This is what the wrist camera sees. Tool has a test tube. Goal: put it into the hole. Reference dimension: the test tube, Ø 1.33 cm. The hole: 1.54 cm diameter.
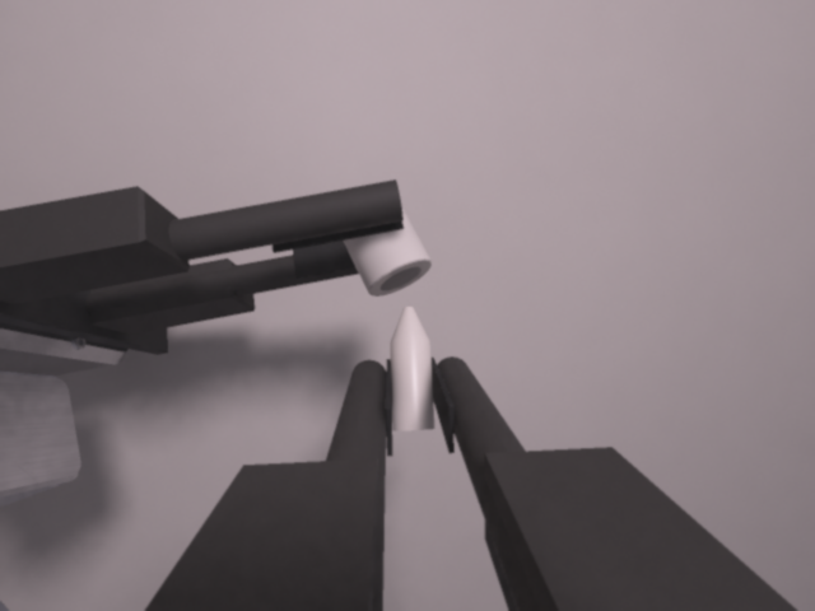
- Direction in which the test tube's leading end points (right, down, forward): [-0.04, -0.96, 0.27]
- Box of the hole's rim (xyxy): [380, 266, 421, 290]
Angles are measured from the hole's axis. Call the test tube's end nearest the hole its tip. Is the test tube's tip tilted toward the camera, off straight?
No.
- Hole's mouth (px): (400, 279)
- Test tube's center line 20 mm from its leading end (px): (411, 366)
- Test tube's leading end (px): (408, 308)
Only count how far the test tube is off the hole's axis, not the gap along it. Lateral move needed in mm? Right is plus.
2.1 mm
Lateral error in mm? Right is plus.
-2.1 mm
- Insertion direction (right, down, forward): [-0.44, -0.87, 0.23]
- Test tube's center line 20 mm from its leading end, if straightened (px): (434, 360)
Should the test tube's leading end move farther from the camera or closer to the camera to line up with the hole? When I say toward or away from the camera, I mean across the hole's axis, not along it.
Closer
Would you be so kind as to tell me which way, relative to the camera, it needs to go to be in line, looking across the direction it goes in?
Toward the camera
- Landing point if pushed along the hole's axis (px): (397, 285)
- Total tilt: 23.4°
